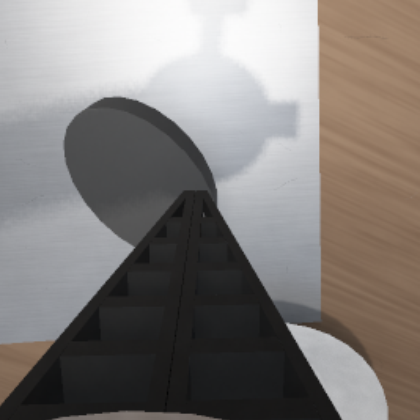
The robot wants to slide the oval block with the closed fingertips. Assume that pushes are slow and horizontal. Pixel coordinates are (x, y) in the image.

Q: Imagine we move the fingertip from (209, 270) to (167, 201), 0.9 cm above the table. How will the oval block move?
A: It slides along with almost no turn.
